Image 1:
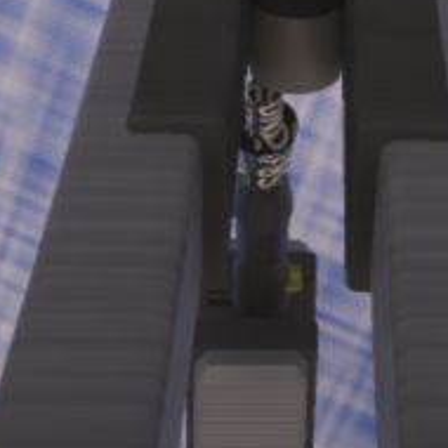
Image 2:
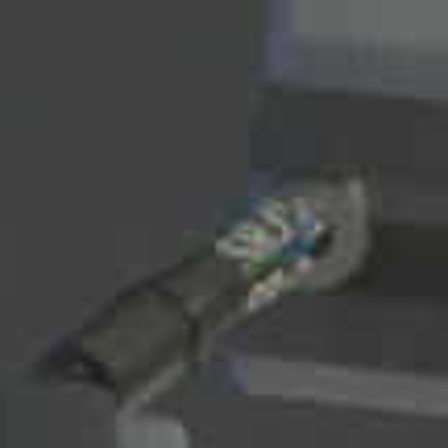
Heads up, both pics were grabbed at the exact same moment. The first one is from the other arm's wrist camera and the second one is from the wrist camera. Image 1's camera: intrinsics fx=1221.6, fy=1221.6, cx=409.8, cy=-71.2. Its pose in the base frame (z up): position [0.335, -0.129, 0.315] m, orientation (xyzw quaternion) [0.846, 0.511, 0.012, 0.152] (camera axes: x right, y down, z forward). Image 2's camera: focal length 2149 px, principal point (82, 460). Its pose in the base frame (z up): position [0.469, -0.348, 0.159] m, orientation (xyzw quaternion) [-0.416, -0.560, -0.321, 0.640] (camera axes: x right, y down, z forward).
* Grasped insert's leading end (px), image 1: (264, 88)
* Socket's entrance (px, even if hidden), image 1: (295, 68)
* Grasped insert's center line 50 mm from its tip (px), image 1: (261, 264)
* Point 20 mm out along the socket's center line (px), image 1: (289, 206)
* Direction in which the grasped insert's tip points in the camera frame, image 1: [0.10, -0.62, -0.78]
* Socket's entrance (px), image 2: (308, 236)
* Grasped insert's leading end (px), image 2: (304, 215)
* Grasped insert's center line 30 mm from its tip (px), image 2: (151, 334)
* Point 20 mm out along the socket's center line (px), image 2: (314, 331)
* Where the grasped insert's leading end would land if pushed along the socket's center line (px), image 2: (304, 201)
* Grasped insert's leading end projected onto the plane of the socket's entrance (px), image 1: (265, 63)

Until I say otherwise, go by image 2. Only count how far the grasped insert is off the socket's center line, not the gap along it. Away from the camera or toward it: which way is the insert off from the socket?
toward

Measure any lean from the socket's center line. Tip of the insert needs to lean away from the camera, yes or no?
No

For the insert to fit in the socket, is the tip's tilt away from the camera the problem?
Yes

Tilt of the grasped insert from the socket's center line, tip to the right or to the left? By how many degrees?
Right, 24°

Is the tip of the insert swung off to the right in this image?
Yes.
